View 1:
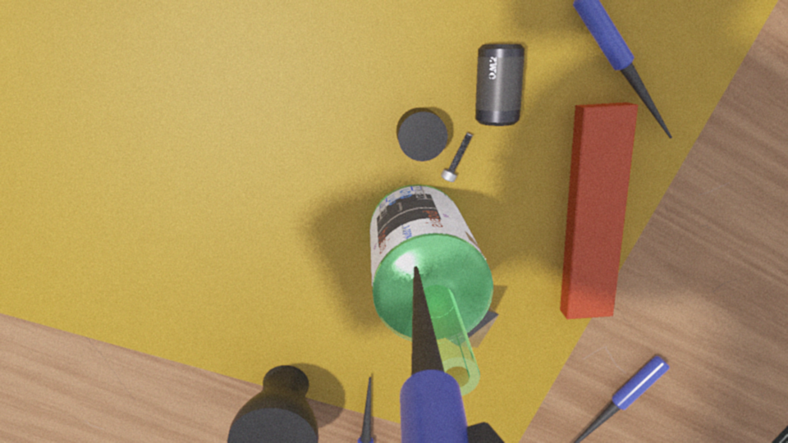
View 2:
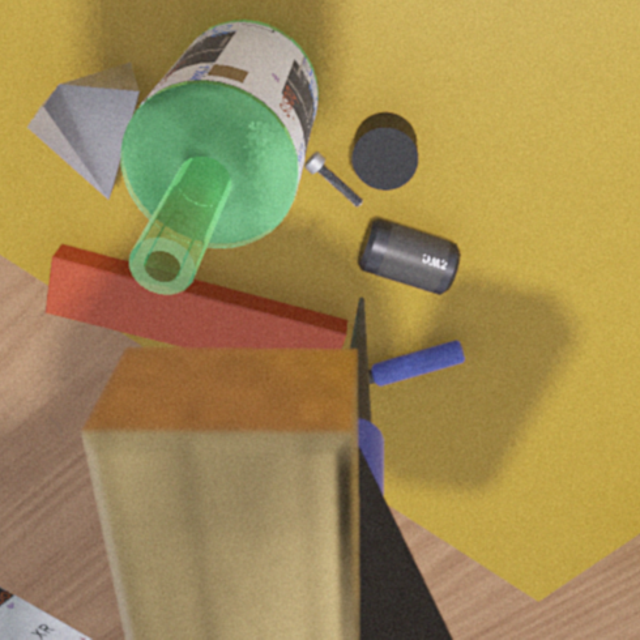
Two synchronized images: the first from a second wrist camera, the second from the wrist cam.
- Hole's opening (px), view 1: (456, 377)
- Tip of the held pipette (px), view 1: (415, 268)
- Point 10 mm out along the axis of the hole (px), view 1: (462, 399)
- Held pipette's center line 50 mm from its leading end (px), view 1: (432, 412)
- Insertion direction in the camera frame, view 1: [-0.06, -0.35, 0.94]
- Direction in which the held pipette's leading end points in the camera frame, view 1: [-0.01, -0.37, 0.93]
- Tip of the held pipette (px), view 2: (361, 299)
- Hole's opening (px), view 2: (162, 266)
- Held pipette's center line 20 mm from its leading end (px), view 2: (358, 352)
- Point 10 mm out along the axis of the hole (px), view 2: (150, 290)
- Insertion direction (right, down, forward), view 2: [-0.02, -0.52, 0.85]
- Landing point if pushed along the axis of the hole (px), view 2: (363, 272)
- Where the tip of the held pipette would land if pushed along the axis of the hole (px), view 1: (411, 250)

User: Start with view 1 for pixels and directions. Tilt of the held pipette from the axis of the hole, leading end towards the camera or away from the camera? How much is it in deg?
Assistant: 0 degrees

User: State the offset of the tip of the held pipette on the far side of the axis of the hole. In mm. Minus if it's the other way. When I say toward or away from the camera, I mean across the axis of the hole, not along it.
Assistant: -42.9

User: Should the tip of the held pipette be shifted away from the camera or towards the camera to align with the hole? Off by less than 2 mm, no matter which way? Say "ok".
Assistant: Away

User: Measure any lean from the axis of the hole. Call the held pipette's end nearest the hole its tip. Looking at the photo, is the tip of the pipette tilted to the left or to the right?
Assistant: To the right.
